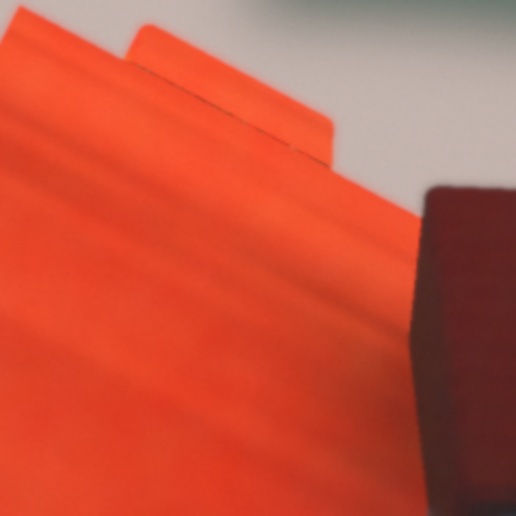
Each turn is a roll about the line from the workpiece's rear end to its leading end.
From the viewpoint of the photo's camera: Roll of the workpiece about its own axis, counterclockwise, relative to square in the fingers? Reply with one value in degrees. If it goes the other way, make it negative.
-28

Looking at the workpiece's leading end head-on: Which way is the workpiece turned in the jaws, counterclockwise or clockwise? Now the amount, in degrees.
Counterclockwise, 28 deg
